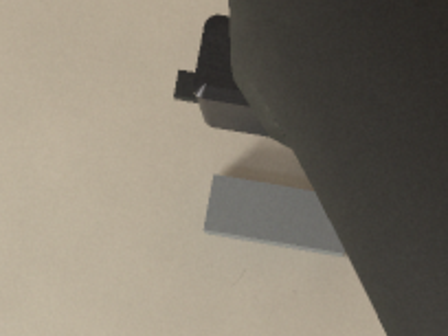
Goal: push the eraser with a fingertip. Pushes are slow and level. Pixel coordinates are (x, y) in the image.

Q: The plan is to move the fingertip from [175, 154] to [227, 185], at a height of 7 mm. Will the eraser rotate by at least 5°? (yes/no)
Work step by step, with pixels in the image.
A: In the image, it goes mostly right.
The center of mass is at [279, 216].
The push's line passes through the center of mass.
Pushing right, through the center of mass, slides it with almost no turn.
Answer: no
